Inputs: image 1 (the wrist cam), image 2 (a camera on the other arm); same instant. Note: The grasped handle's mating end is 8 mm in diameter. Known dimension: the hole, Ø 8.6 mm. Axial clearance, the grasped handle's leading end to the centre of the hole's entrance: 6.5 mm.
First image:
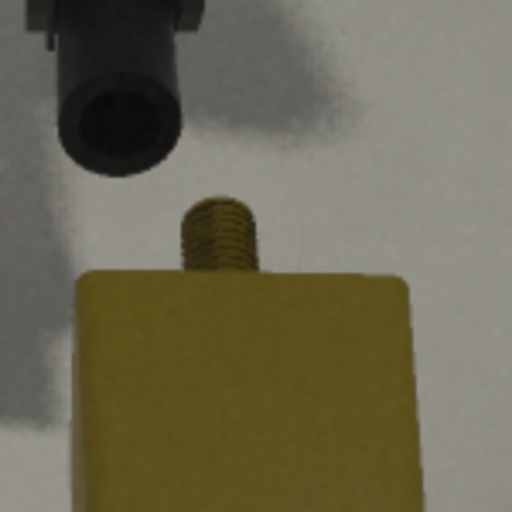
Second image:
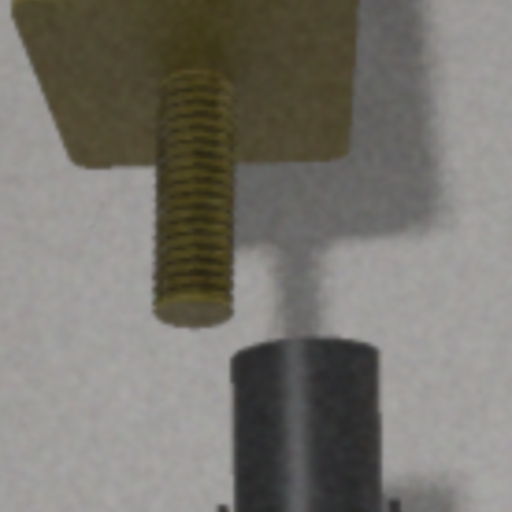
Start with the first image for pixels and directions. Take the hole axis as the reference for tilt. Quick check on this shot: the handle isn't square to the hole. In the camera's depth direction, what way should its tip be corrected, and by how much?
Away from the camera, 4°

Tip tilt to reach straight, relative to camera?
4° away from the camera.

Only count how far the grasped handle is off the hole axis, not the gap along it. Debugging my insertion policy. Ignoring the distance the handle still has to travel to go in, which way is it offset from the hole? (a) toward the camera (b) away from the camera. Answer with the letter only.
b

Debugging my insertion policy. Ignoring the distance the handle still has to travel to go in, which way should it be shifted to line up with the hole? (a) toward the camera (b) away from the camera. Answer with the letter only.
a
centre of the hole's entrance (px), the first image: (119, 125)
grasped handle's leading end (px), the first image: (217, 222)
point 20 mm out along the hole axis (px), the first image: (126, 250)
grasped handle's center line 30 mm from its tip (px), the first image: (230, 443)
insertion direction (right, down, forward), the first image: [0.00, -0.77, 0.63]
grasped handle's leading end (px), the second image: (193, 315)
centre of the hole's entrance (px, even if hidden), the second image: (304, 357)
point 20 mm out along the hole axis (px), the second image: (299, 133)
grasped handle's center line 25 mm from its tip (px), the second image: (197, 66)
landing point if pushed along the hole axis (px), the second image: (194, 382)
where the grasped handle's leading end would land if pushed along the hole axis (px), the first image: (213, 184)

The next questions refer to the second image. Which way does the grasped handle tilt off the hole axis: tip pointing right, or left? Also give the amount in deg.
left, 2 deg

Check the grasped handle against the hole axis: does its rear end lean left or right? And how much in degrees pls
right, 2 deg
